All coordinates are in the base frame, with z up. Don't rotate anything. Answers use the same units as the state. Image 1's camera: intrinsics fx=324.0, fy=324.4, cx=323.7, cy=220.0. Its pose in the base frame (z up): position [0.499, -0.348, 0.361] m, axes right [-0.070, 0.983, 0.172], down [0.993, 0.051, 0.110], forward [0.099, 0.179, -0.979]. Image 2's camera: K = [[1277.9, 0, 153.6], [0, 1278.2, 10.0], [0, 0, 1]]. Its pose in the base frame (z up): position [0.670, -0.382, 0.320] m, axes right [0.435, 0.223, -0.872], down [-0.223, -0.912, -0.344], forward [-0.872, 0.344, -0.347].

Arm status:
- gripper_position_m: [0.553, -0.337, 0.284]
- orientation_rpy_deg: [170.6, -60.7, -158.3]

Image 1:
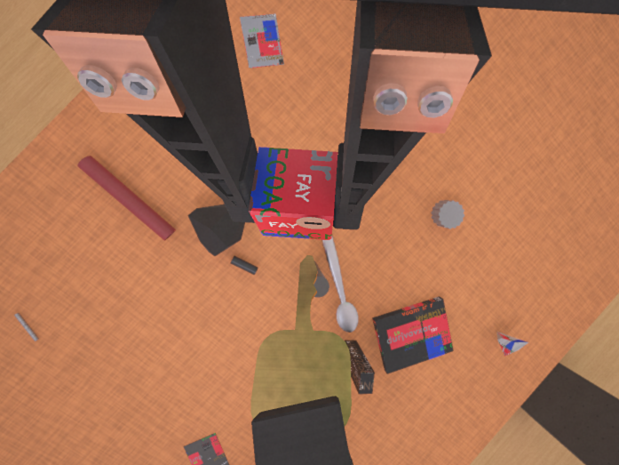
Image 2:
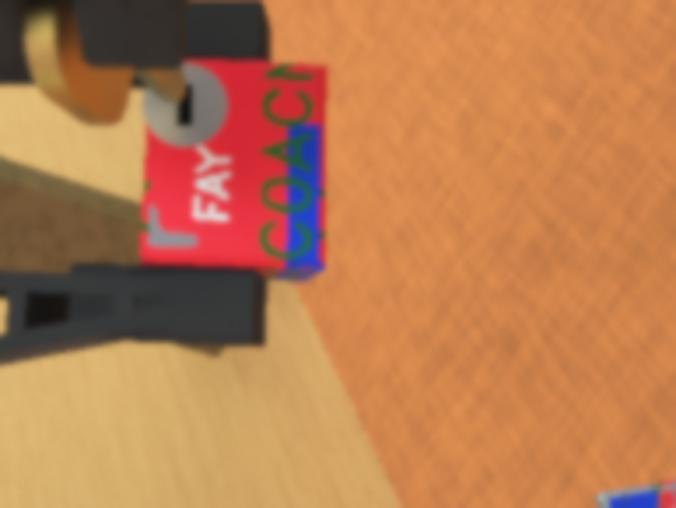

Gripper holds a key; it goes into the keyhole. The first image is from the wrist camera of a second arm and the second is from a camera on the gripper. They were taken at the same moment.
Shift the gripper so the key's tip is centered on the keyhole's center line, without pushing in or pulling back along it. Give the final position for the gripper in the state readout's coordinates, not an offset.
[0.553, -0.337, 0.283]

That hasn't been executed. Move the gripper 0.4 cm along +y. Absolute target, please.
[0.553, -0.333, 0.284]
